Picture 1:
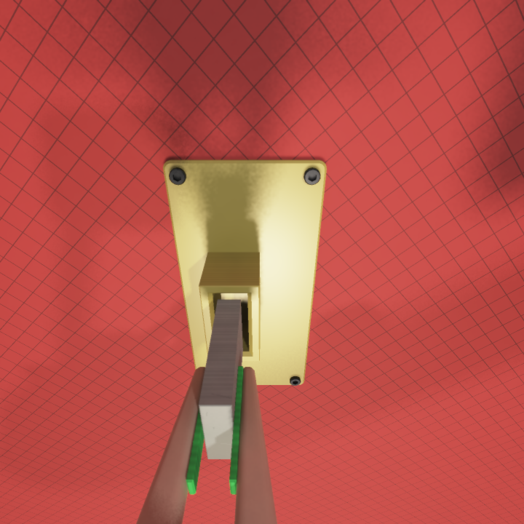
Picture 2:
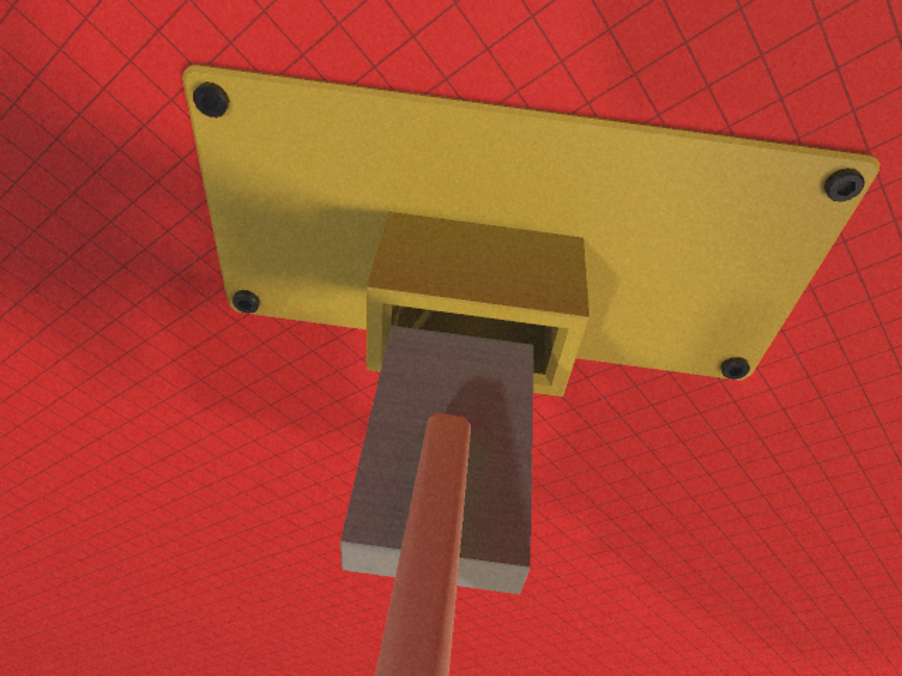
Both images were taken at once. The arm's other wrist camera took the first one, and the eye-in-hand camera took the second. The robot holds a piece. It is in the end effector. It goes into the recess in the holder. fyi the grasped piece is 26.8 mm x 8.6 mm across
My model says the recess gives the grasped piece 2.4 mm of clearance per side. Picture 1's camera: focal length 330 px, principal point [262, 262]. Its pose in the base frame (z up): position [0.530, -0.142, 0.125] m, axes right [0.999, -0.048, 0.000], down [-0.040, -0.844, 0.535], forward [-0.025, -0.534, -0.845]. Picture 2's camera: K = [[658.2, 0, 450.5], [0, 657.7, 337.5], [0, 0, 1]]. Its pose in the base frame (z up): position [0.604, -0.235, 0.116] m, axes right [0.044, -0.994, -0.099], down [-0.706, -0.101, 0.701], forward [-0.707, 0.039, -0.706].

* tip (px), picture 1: [231, 325]
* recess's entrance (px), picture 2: [470, 346]
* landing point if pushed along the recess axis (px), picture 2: [460, 345]

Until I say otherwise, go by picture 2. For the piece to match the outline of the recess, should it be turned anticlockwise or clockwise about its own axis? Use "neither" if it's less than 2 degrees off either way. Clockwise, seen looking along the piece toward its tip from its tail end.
neither

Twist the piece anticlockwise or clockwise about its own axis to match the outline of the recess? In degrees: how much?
0 degrees
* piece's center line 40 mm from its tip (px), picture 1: [220, 420]
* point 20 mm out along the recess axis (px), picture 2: [461, 429]

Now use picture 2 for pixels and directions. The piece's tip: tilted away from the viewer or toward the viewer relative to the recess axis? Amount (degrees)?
0 degrees
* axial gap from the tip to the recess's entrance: 1.2 mm
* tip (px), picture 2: [460, 350]
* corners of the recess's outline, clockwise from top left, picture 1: [211, 295], [247, 295], [249, 354], [217, 354]
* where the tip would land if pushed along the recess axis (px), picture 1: [231, 323]
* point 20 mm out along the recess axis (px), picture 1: [227, 366]
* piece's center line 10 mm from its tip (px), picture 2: [455, 389]
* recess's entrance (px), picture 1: [231, 326]
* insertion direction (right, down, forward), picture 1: [0.00, -0.53, 0.85]
